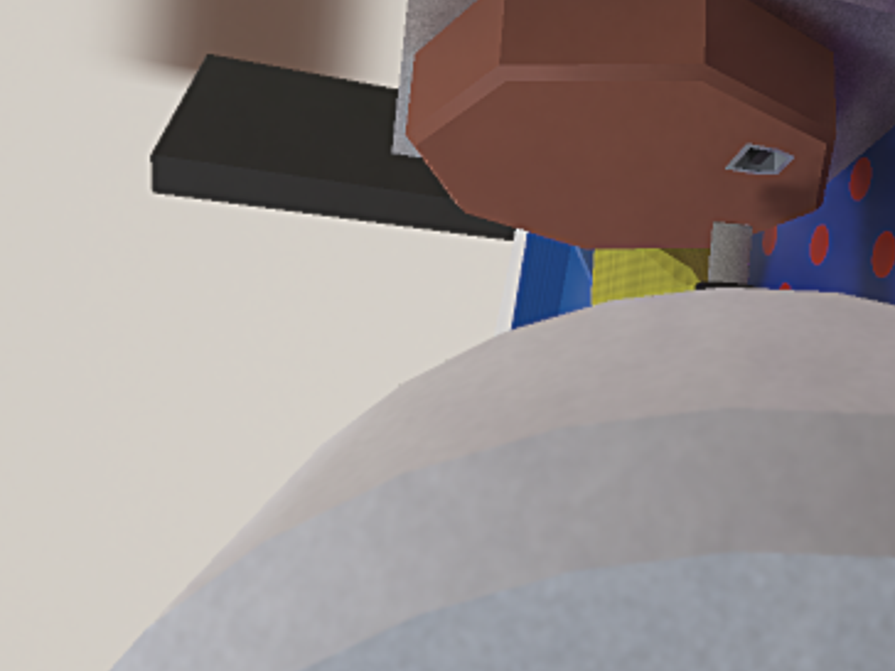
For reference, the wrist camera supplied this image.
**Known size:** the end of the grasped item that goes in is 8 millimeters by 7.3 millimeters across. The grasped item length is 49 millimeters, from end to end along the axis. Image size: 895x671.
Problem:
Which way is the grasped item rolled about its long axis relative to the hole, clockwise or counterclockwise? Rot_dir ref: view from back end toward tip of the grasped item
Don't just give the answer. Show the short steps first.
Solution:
Across its tip, its midline runs from (713, 226) to (752, 229)
Matched to the hole, that would run from (714, 224) to (750, 231)
So it's rolled about 22° counterclockwise
Final answer: counterclockwise
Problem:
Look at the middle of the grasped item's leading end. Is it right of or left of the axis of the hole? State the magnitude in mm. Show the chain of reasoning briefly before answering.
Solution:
Tip at (733, 228), hole at (761, 161)
Gap along the axis ≈ 9.6 mm
Pushed straight in, it lands at (733, 181)
Its miss has a component of 28.3 px left
Scale that way ≈ 5.33 px/mm
Offset = 28.3 / 5.33 = 5.3 mm
Final answer: 5.3 mm left
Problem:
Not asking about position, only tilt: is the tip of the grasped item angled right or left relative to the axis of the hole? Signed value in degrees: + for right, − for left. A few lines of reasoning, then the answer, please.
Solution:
Tip at (733, 228)
10 mm back along its center line: (728, 279)
If it were straight, that would be at (732, 278)
The difference has a component of 4.7 px left
At about 5.36 px/mm, that's 4.7 / 5.36 = 0.9 mm
Its back end leans asin(0.9 / 10) = 5° that way, so its tip points right
Final answer: 5
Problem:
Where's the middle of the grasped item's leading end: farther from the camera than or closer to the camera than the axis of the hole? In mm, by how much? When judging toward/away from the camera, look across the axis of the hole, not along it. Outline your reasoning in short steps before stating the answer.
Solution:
Tip at (733, 228), hole at (761, 161)
Gap along the axis ≈ 9.6 mm
Pushed straight in, it lands at (733, 181)
Its miss has a component of 20.5 px farther from the camera
Scale that way ≈ 2.33 px/mm
Offset = 20.5 / 2.33 = 8.8 mm
Final answer: 8.8 mm farther
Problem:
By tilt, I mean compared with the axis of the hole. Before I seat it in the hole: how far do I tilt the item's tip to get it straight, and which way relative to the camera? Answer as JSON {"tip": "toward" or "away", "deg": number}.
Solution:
{"tip": "away", "deg": 6}
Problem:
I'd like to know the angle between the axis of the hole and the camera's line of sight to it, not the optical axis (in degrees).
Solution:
64
